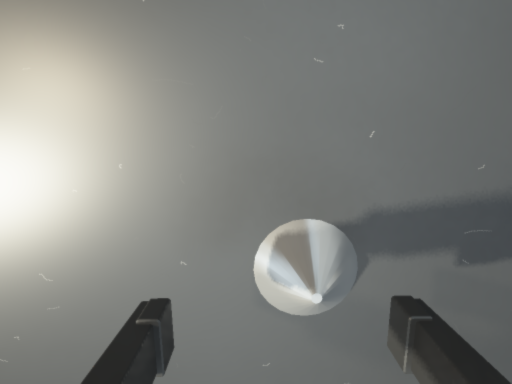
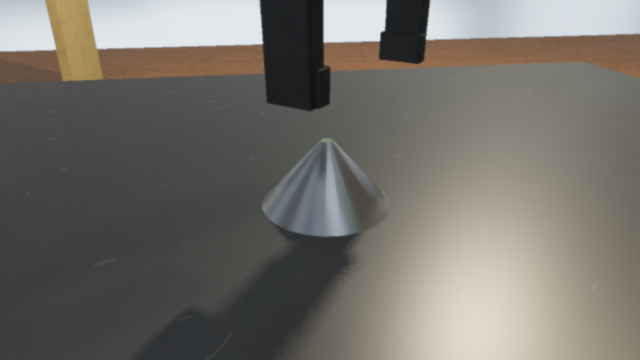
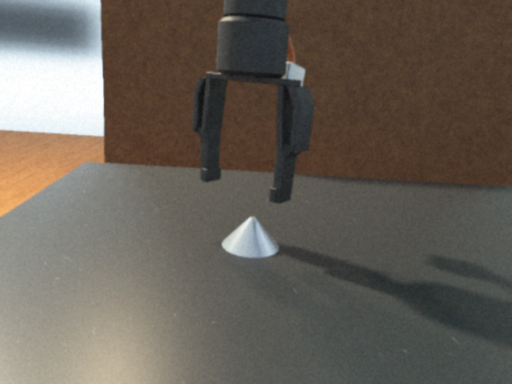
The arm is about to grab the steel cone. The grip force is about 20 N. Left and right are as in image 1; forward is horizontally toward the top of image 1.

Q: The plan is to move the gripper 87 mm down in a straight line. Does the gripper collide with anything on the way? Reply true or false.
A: true
